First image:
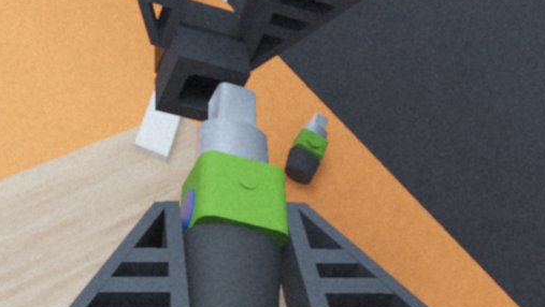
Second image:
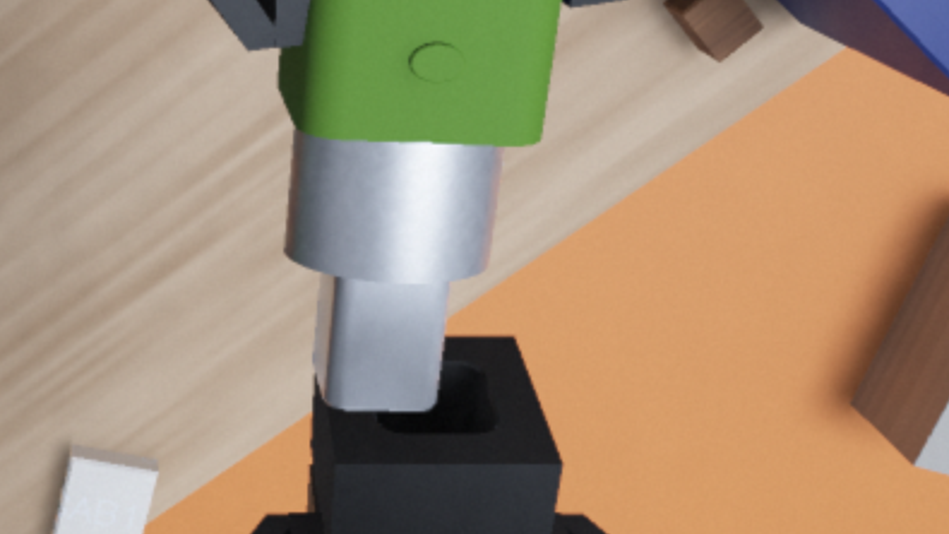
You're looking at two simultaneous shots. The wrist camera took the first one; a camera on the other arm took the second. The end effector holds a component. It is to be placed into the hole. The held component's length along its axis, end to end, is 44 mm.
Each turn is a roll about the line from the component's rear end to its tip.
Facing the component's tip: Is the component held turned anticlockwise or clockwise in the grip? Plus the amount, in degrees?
13° anticlockwise
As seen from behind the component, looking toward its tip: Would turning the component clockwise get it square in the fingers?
no
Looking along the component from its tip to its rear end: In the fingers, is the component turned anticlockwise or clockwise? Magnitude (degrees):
13° anticlockwise
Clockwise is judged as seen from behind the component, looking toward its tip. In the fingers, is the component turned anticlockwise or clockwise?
clockwise
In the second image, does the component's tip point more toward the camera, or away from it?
away
